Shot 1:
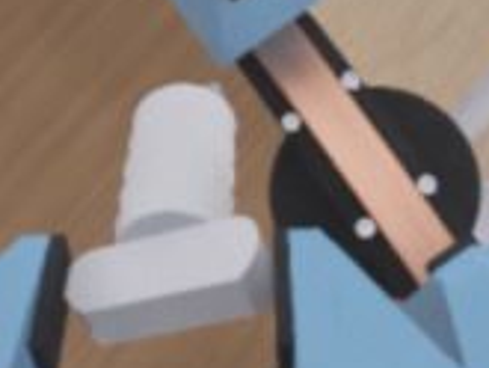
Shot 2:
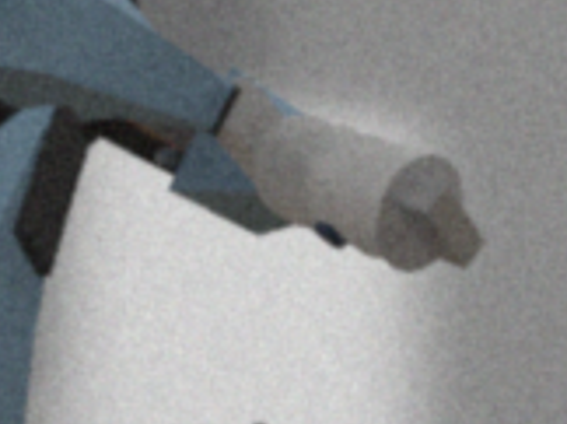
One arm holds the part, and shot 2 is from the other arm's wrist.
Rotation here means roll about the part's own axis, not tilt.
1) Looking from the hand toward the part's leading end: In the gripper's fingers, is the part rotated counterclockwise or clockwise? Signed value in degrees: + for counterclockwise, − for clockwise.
+16

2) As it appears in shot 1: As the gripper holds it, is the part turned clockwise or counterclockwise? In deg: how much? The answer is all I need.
16 degrees counterclockwise
